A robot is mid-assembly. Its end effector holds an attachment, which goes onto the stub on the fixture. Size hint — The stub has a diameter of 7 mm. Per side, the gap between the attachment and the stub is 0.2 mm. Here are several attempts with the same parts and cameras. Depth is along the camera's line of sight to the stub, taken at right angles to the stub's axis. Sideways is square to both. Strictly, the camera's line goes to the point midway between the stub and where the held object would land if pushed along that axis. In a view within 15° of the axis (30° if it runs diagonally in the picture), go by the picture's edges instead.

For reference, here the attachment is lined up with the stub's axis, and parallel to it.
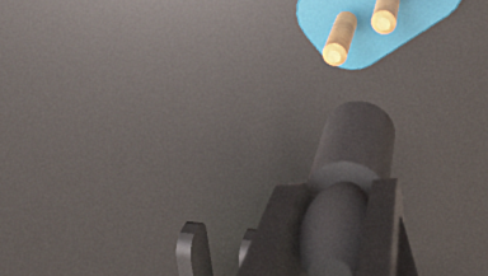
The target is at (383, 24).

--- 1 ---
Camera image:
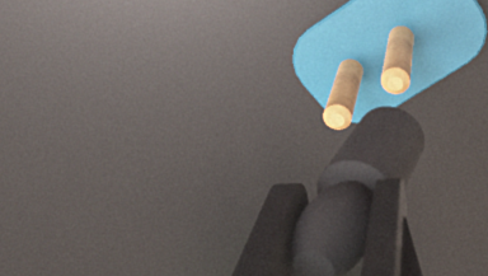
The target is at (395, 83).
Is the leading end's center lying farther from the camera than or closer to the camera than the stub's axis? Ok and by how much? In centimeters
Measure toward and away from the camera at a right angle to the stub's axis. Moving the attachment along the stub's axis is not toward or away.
0.13 cm closer
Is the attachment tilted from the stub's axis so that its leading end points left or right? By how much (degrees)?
12 deg right
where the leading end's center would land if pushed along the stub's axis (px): (398, 79)

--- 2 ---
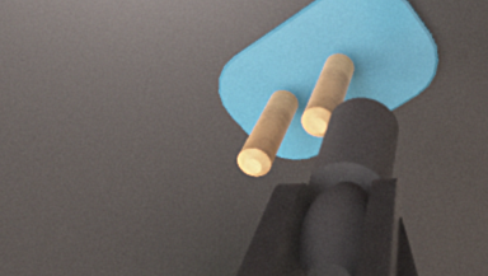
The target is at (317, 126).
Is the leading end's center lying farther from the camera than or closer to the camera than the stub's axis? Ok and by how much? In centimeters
0.48 cm closer
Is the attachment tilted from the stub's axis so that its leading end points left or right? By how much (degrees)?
1 deg left
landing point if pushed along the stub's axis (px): (365, 120)

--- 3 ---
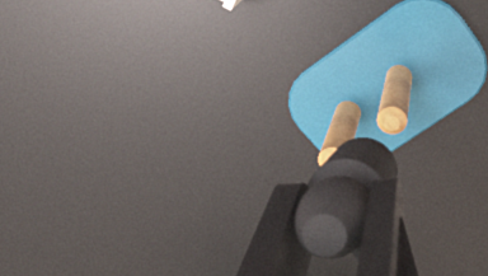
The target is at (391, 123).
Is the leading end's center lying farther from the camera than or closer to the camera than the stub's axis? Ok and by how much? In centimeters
0.33 cm farther
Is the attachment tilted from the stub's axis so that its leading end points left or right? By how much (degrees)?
4 deg right
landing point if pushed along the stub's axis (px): (372, 132)

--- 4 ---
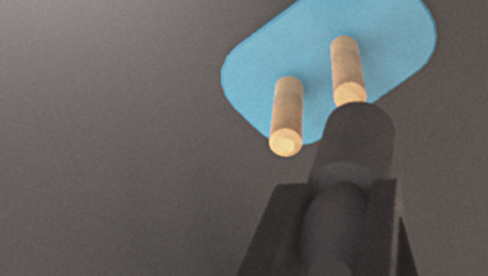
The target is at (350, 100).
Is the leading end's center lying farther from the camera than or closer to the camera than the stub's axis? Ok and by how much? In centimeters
0.16 cm farther
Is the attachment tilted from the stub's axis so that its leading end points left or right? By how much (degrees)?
10 deg right
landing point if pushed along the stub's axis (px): (357, 106)
